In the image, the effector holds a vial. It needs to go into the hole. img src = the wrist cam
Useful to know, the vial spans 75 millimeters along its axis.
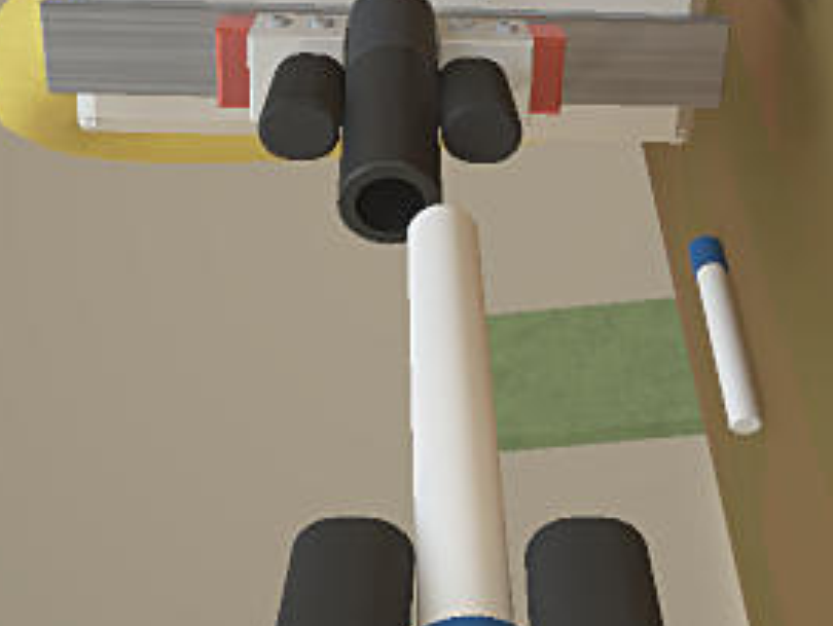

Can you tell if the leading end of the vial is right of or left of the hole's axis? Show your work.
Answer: Tip at (442, 228), hole at (390, 205)
Gap along the axis ≈ 11.7 mm
Pushed straight in, it lands at (440, 178)
Its miss has a component of 51.0 px right
Scale that way ≈ 6.72 px/mm
Offset = 51.0 / 6.72 = 7.6 mm
Answer: Right

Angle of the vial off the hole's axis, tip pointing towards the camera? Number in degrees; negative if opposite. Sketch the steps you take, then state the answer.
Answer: If it were straight, the vial would be seen about 40° from end-on
It's seen about 42° from end-on
Its back end leans 42 - 40 = 2° farther from the camera, so its tip points closer to the camera
Answer: 2

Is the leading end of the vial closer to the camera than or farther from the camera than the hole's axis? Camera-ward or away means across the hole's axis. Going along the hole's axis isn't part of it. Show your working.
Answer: Tip at (442, 228), hole at (390, 205)
Gap along the axis ≈ 11.7 mm
Pushed straight in, it lands at (440, 178)
Its miss has a component of 26.7 px closer to the camera
Scale that way ≈ 5.3 px/mm
Offset = 26.7 / 5.3 = 5.0 mm
Answer: Closer
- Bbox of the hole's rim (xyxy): [354, 177, 425, 232]
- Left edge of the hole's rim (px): (354, 206)
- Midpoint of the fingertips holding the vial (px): (470, 549)
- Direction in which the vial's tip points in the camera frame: [-0.06, -0.64, 0.77]
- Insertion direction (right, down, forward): [-0.05, -0.61, 0.79]
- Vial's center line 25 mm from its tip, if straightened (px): (448, 357)
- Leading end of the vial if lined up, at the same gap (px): (389, 256)
